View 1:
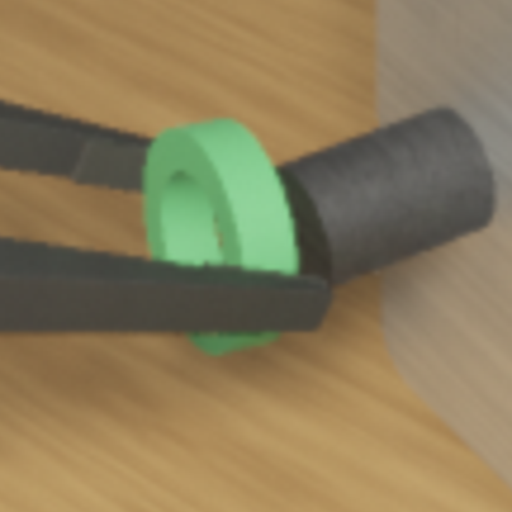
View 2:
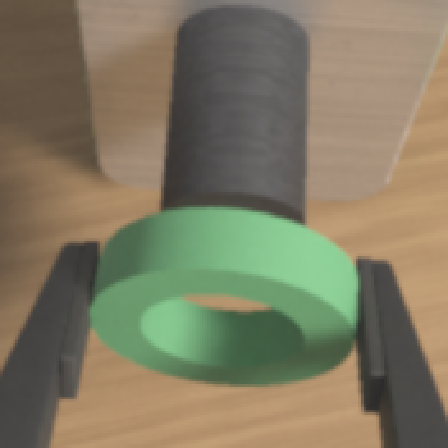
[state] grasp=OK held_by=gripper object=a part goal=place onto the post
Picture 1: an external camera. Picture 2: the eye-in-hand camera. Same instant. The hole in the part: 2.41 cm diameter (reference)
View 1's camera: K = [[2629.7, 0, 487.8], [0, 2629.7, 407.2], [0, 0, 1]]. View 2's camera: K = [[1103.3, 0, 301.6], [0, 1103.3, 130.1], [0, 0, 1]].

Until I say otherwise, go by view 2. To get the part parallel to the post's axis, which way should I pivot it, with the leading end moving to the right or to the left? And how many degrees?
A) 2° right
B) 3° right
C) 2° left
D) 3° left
D
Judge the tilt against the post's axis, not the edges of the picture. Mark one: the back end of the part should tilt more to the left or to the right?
right
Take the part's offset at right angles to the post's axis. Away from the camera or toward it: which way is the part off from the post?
toward
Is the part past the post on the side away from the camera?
No
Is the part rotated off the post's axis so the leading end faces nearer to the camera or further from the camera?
Further
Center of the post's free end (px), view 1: [296, 229]
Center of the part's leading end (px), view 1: [244, 231]
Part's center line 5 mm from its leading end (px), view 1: [217, 236]
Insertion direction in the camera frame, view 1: [0.83, -0.35, 0.43]
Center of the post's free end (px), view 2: [232, 222]
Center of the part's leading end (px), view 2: [229, 274]
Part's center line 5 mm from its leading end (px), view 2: [225, 304]
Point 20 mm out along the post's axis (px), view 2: [225, 345]
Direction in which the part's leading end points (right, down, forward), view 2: [0.07, -0.81, 0.58]
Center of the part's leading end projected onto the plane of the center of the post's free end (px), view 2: [233, 212]
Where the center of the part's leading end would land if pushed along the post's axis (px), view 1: [295, 211]
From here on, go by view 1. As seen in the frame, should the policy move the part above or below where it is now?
Below
